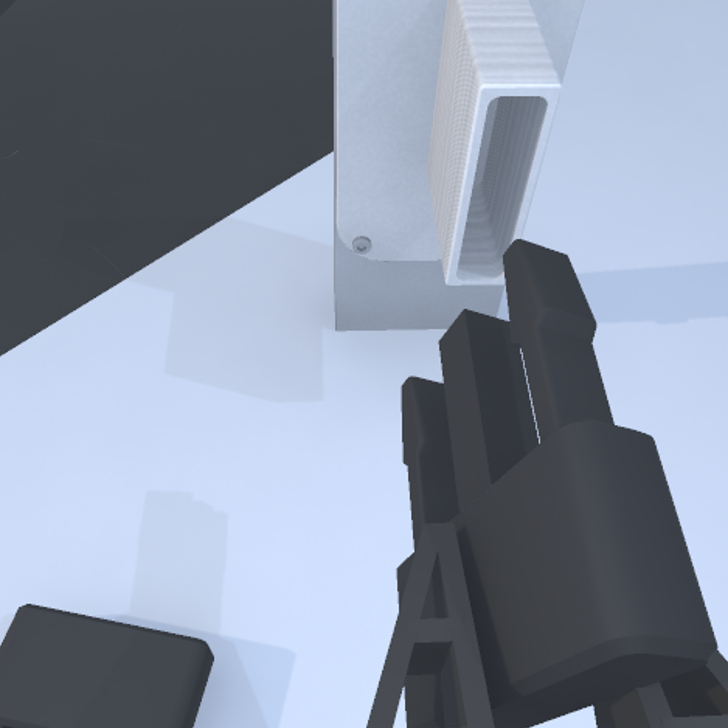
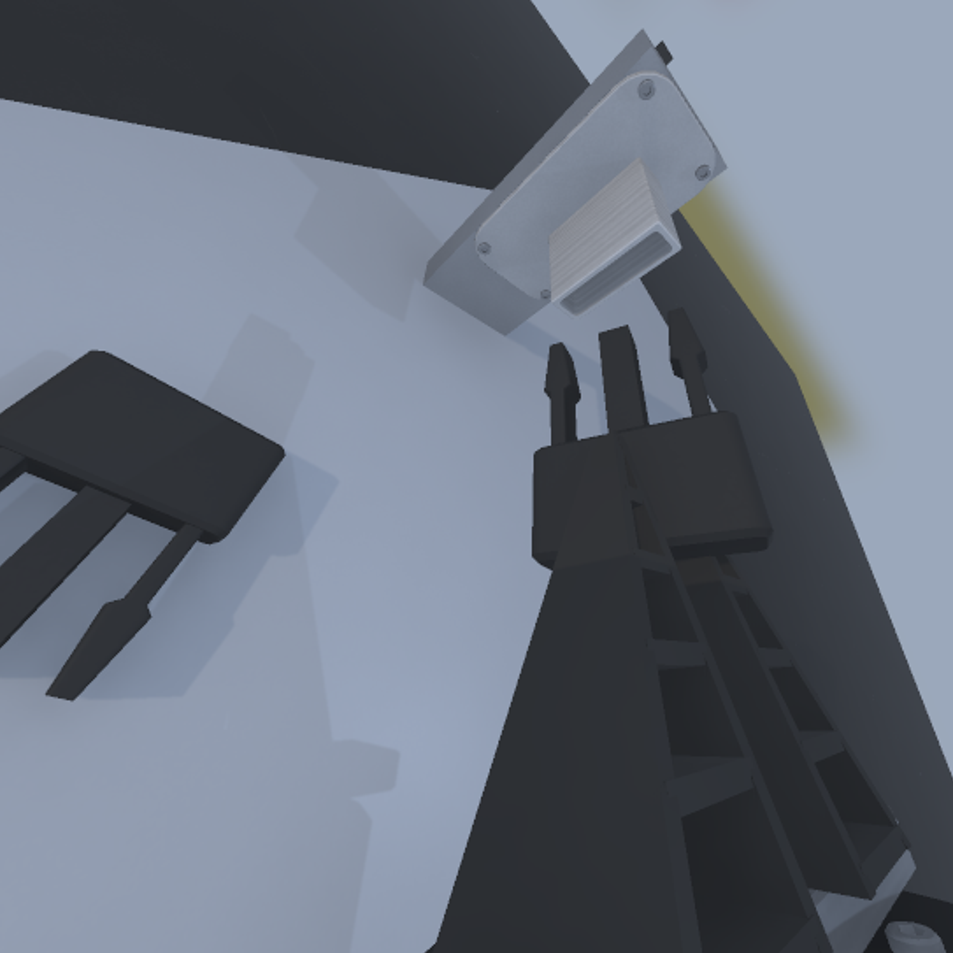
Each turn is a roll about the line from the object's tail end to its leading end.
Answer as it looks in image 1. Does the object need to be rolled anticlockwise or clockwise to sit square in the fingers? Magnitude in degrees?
22° anticlockwise
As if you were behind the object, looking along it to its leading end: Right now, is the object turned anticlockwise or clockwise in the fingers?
Clockwise
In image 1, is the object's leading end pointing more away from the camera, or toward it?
Away
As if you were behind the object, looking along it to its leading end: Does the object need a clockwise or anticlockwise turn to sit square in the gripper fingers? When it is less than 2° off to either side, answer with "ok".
Anticlockwise
